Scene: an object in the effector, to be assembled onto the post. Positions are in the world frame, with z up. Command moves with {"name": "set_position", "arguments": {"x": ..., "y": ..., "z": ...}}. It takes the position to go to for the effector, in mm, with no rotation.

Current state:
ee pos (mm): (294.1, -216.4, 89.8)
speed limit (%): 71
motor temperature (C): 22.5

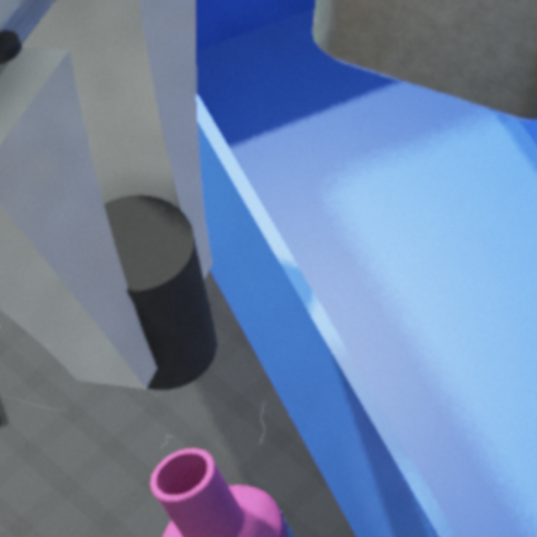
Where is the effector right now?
(294.1, -216.4, 89.8)
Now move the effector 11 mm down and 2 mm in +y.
{"name": "set_position", "arguments": {"x": 294.1, "y": -214.4, "z": 78.8}}
